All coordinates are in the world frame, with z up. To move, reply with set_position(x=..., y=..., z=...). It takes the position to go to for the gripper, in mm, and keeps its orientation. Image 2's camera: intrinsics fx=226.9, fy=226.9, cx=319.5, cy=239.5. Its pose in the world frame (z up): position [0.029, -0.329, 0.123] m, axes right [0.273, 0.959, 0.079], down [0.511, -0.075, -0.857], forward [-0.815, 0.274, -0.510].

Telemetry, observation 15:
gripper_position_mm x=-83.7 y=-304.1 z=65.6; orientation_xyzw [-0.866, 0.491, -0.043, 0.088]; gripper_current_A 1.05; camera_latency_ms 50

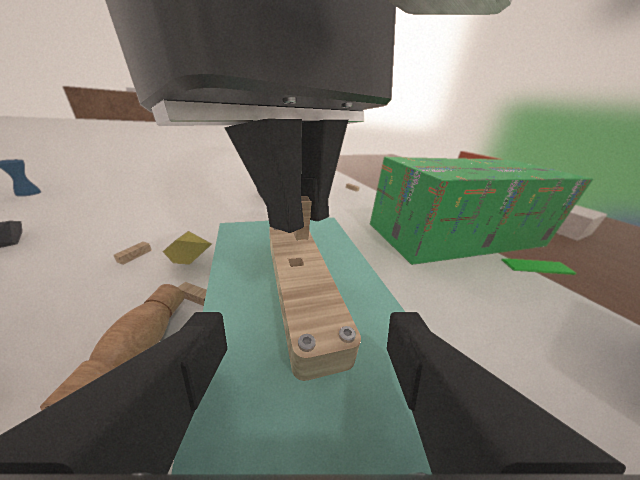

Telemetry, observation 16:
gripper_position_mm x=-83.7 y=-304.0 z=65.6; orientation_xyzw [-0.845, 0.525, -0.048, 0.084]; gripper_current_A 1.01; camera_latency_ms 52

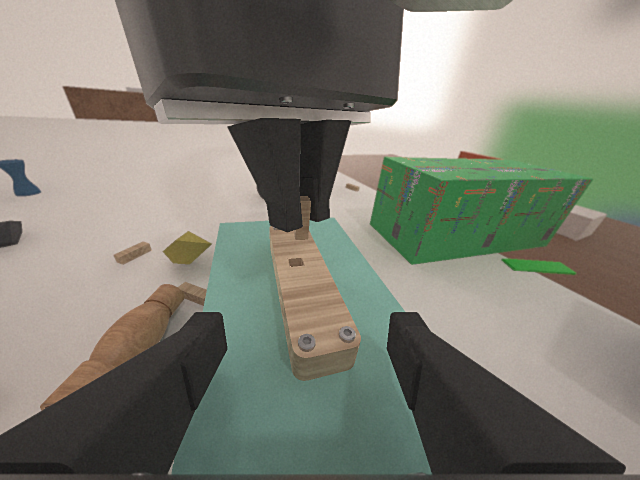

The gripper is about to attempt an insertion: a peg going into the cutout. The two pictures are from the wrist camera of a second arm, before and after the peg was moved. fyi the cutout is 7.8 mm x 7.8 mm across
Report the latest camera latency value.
52 ms
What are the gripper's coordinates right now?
x=-83.7 y=-304.0 z=65.6
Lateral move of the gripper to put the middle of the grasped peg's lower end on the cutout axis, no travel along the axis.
set_position(x=-74.2, y=-308.4, z=65.6)
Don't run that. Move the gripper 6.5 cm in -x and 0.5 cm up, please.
set_position(x=-148.7, y=-304.0, z=70.6)
